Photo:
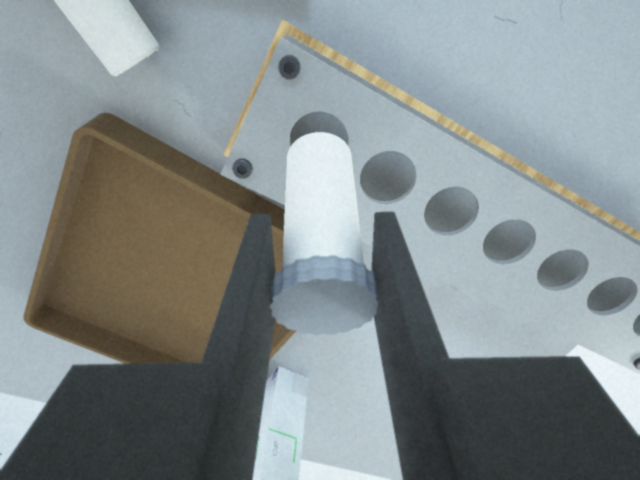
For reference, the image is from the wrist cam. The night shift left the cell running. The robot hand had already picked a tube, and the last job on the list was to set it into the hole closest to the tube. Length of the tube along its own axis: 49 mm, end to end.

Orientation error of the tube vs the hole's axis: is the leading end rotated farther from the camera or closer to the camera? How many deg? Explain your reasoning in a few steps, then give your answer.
Leading end at [319, 157]
30 mm back along its center line: [322, 239]
If it were straight, that would be at [319, 201]
The difference has a component of 41.9 px farther from the camera
At about 4.0 px/mm, that's 41.9 / 4.0 = 10.5 mm
Its tail end leans asin(10.5 / 30) = 20° that way, so its leading end points closer to the camera
=> Closer, 20°

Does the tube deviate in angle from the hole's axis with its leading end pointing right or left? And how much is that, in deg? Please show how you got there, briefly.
Leading end at [319, 157]
30 mm back along its center line: [322, 239]
If it were straight, that would be at [319, 201]
The difference has a component of 2.7 px right
At about 4.48 px/mm, that's 2.7 / 4.48 = 0.6 mm
Its tail end leans asin(0.6 / 30) = 1° that way, so its leading end points left
=> Left, 1°

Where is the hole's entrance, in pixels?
[318, 141]

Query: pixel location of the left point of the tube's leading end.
[290, 157]

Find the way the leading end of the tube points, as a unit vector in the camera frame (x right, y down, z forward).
[-0.02, -0.77, 0.64]

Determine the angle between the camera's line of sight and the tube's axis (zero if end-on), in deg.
39°

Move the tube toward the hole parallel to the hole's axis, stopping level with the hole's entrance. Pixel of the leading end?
[319, 142]
